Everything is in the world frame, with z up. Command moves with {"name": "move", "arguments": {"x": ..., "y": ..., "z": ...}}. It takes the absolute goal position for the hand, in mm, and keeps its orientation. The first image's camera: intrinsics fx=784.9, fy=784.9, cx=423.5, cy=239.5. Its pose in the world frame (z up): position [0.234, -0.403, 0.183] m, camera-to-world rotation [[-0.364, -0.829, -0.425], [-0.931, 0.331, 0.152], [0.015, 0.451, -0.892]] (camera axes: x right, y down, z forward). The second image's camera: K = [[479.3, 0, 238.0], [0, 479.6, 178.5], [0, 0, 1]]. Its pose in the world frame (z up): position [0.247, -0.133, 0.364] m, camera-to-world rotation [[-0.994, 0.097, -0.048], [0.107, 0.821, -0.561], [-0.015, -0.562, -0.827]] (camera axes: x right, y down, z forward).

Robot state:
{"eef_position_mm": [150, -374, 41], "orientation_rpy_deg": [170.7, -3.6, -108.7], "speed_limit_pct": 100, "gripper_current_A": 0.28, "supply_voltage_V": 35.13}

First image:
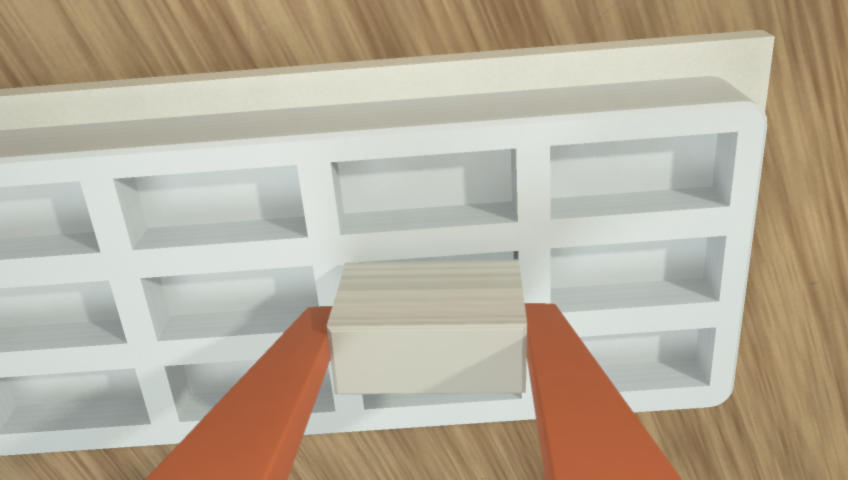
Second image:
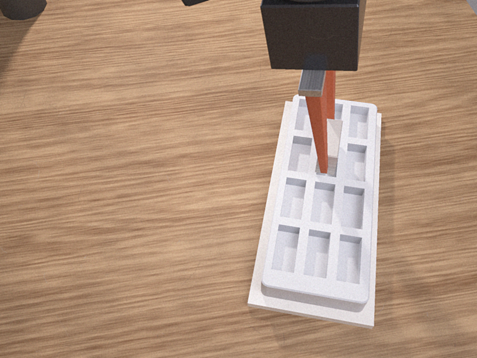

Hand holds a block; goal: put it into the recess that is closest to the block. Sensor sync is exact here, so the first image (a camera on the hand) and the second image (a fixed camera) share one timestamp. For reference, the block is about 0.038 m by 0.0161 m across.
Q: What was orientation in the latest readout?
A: [170.7, -3.6, -108.7]

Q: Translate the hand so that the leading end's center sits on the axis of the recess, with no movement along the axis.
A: {"name": "move", "arguments": {"x": 149, "y": -374, "z": 41}}
